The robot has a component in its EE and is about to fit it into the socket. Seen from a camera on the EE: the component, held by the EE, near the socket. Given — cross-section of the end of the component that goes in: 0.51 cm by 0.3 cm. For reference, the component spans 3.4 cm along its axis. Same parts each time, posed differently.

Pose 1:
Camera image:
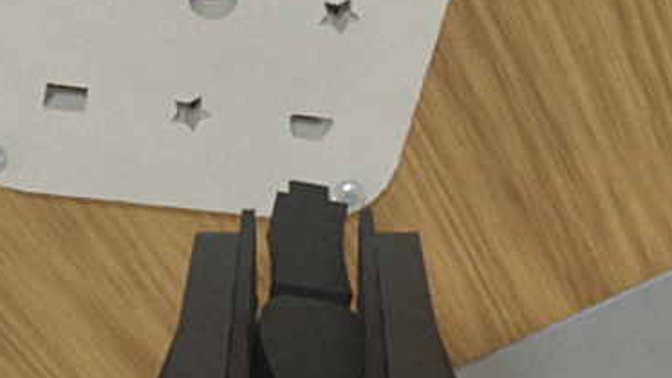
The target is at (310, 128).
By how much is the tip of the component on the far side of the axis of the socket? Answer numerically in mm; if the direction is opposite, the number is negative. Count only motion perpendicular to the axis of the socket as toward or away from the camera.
+3
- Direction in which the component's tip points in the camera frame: [0.00, -0.44, 0.90]

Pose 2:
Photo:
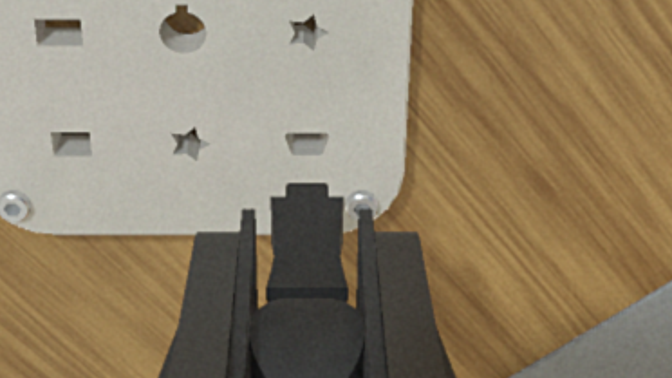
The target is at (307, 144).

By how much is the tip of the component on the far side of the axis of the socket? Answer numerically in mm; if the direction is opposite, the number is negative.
0
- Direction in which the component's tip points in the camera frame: [0.00, -0.44, 0.90]

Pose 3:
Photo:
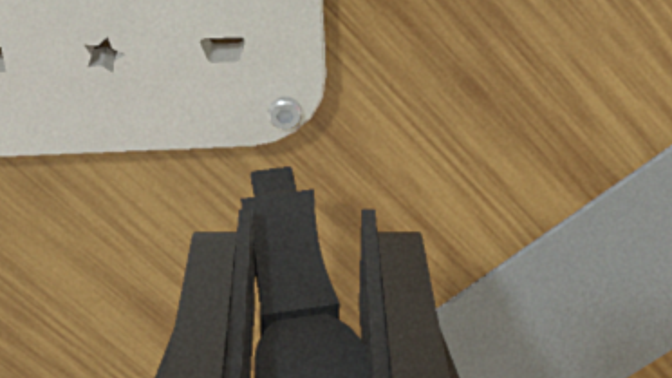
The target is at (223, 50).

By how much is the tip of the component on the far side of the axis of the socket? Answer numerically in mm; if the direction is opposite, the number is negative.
+9
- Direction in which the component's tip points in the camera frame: [-0.17, -0.64, 0.75]

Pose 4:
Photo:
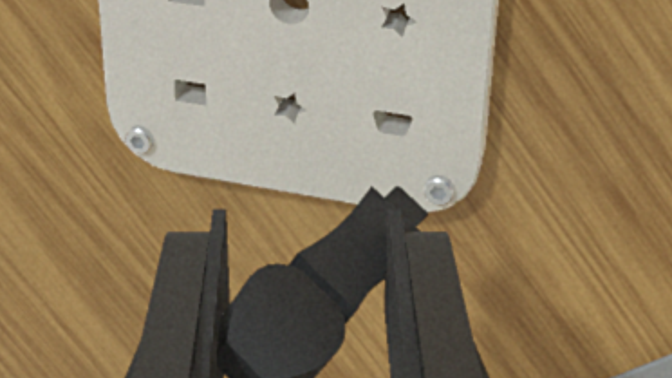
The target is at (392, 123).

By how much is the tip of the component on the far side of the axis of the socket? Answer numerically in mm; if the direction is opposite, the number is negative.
-5
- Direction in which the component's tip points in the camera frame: [0.55, -0.32, 0.77]

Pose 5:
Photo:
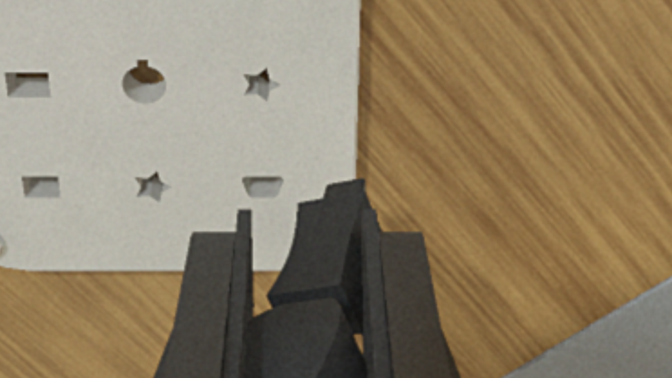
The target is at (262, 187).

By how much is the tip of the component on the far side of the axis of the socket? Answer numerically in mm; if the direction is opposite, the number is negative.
-11
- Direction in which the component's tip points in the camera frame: [0.21, -0.47, 0.86]

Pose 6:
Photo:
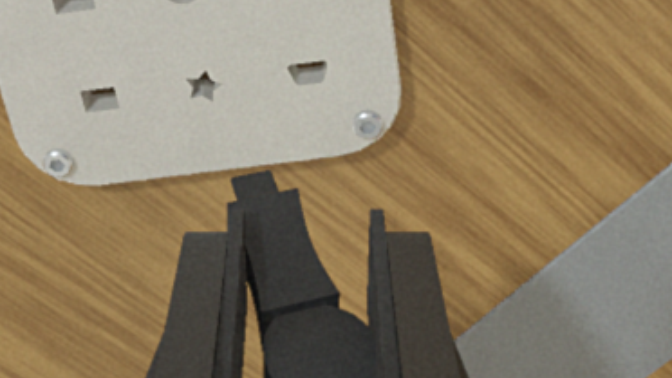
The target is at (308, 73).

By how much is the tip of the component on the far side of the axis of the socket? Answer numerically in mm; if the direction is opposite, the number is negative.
-1
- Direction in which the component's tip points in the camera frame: [-0.29, -0.58, 0.76]

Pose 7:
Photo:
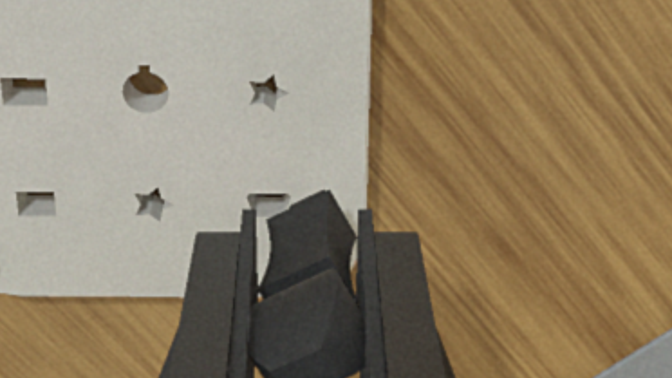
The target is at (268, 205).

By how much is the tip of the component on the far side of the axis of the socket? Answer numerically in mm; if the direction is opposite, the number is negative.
-6
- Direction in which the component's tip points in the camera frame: [0.02, -0.27, 0.96]

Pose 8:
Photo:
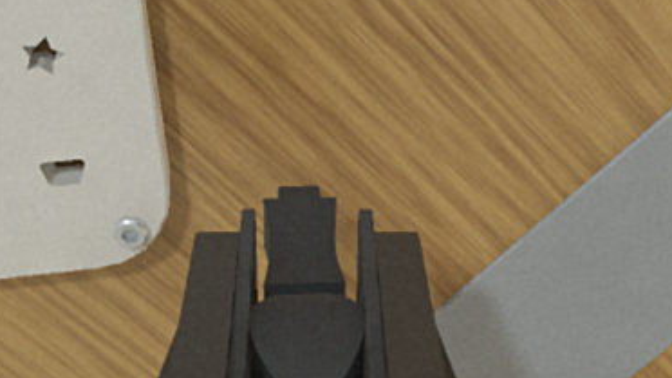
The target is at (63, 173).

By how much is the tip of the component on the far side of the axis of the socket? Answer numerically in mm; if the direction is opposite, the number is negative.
-4
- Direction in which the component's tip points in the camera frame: [-0.04, -0.40, 0.92]
